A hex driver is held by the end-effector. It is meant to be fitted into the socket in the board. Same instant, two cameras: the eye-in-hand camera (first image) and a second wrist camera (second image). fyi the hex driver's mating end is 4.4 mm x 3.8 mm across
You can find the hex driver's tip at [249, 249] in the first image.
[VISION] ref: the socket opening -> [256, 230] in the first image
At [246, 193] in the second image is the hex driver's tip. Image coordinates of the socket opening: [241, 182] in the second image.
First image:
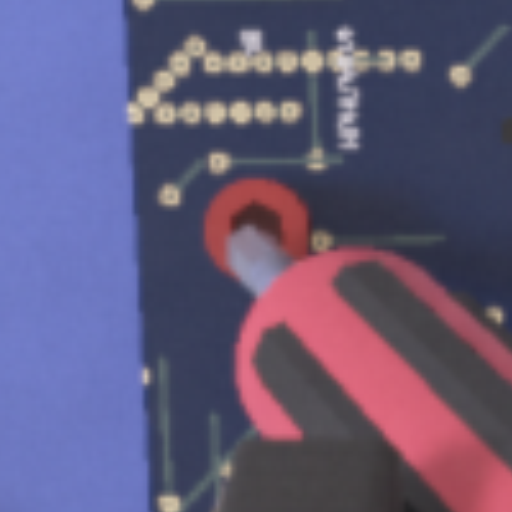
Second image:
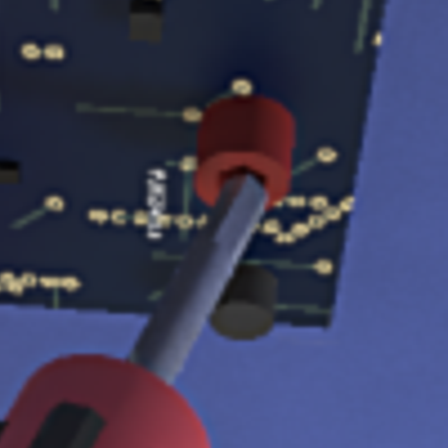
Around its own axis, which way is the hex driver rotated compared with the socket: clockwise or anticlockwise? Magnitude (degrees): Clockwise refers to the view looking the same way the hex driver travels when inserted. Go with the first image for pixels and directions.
1° clockwise
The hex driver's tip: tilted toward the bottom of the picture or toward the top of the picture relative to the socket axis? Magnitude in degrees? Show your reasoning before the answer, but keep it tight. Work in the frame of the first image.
Tip at [249, 249]
50 mm back along its center line: [410, 424]
If it were straight, that would be at [192, 255]
The difference has a component of 171.8 px toward the bottom of the picture
At about 14.86 px/mm, that's 171.8 / 14.86 = 11.6 mm
Its rear end leans asin(11.6 / 50) = 13° that way, so its tip points toward the top of the picture
=> 13° up
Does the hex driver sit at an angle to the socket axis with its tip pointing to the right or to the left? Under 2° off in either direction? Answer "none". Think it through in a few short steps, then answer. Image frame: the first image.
Tip at [249, 249]
50 mm back along its center line: [410, 424]
If it were straight, that would be at [192, 255]
The difference has a component of 211.2 px to the right
At about 14.98 px/mm, that's 211.2 / 14.98 = 14.1 mm
Its rear end leans asin(14.1 / 50) = 16° that way, so its tip points to the left
=> left
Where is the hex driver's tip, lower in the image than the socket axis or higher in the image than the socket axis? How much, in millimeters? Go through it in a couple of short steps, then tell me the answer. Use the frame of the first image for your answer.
Tip at [249, 249], socket at [256, 230]
Gap along the axis ≈ 2.3 mm
Pushed straight in, it lands at [251, 249]
Its miss has a component of 18.3 px toward the bottom of the picture
Scale that way ≈ 12.0 px/mm
Offset = 18.3 / 12.0 = 1.5 mm
=> 1.5 mm lower
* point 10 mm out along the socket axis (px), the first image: [247, 230]
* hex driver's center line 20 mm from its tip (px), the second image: [170, 332]
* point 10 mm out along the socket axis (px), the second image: [233, 274]
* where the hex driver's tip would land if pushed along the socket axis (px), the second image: [248, 172]
